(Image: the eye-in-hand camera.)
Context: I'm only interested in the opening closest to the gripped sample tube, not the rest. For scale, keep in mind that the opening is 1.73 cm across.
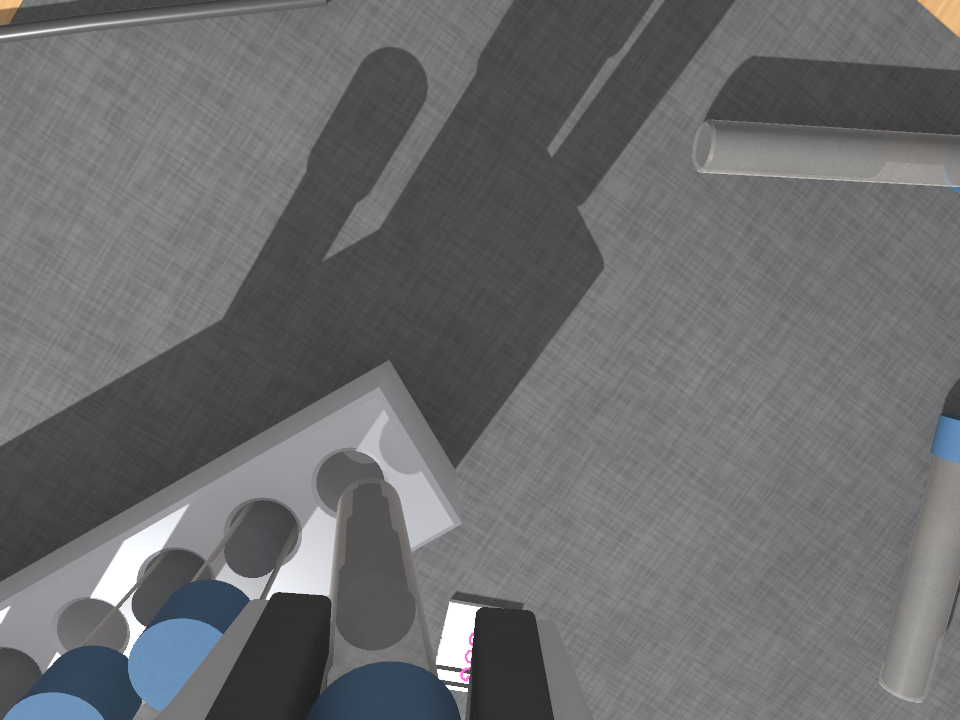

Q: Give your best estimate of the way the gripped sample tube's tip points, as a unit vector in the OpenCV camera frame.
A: [-0.18, -0.09, 0.98]
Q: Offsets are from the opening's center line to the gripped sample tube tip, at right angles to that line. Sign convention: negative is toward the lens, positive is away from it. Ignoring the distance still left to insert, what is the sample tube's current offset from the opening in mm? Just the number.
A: 1.3
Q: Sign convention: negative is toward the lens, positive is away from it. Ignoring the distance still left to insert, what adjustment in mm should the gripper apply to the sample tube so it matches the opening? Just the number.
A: -1.3
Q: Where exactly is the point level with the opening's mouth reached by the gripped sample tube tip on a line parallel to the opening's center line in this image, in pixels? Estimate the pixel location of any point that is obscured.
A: (372, 495)
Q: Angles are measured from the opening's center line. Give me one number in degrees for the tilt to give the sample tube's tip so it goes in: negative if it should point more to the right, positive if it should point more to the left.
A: -5°
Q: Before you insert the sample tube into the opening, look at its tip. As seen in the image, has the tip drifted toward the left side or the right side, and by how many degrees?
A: The left side, 5 degrees
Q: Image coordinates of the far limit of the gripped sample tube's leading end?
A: (362, 533)
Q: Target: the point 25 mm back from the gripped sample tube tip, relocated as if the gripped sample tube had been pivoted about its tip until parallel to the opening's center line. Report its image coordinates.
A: (358, 552)
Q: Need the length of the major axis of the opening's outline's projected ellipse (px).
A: 69 px
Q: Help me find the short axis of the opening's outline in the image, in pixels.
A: 64 px
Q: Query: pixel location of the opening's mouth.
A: (350, 484)
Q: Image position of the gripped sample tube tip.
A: (369, 506)
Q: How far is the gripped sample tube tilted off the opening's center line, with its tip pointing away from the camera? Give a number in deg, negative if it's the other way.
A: +5
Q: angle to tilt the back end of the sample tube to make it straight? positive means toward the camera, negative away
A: -5°
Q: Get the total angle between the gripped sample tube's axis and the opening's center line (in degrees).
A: 7°
